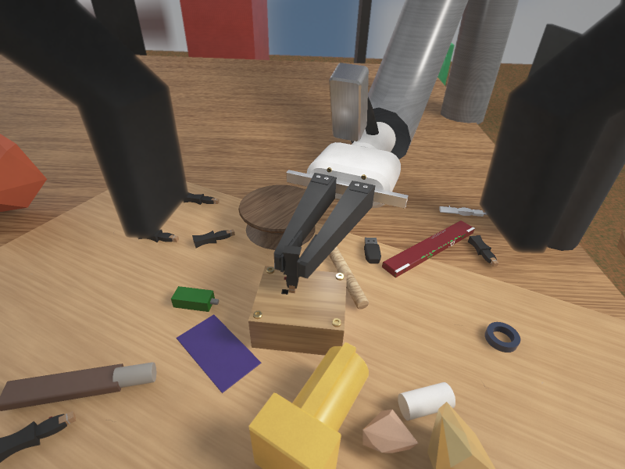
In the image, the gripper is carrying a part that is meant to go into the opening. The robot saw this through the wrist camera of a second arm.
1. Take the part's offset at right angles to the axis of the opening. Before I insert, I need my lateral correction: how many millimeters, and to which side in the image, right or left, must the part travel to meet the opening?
6 mm, left

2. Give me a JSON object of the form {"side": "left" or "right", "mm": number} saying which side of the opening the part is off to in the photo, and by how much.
{"side": "right", "mm": 6}
